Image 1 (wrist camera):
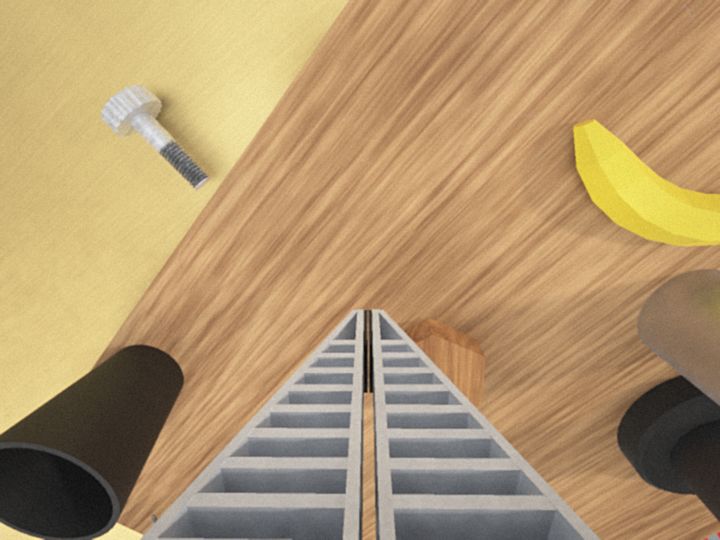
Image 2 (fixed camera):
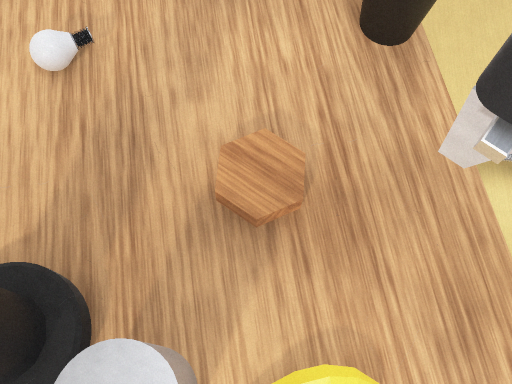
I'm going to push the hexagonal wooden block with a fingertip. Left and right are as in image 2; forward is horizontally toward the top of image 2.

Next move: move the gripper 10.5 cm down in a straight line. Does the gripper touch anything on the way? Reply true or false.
true
